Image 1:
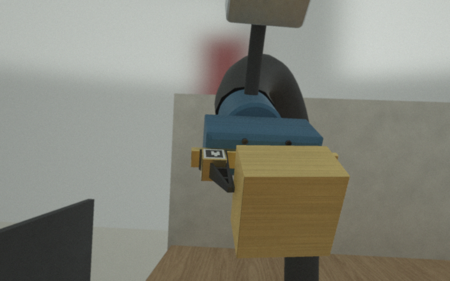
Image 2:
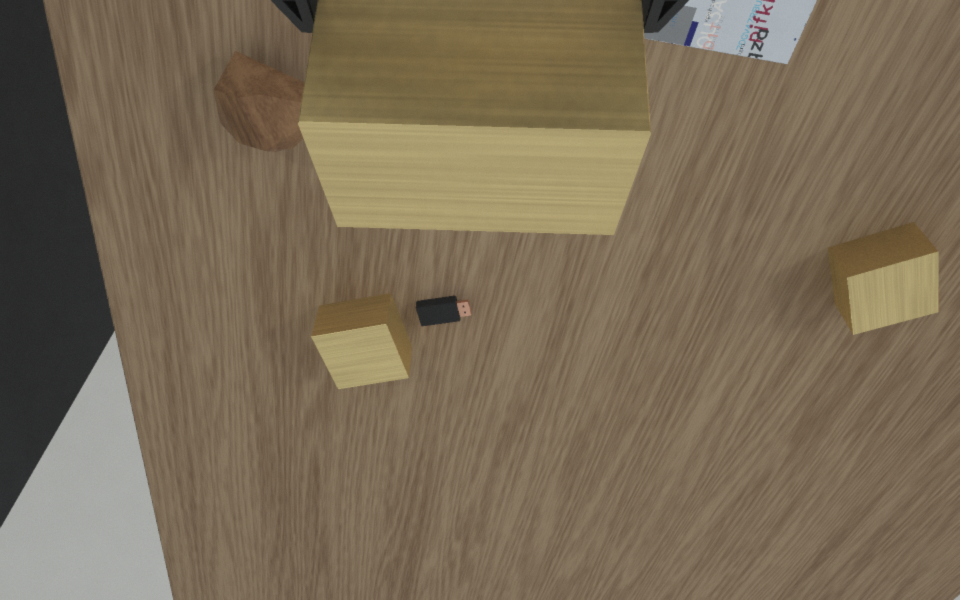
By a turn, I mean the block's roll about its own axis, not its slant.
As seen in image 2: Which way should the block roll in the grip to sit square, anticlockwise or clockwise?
anticlockwise

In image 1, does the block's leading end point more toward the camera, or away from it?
toward

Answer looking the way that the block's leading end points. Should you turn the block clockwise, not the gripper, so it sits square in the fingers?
no

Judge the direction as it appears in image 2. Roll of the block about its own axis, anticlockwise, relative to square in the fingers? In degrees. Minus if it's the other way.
-2

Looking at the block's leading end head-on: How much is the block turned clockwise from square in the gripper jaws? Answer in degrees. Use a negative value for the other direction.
-2
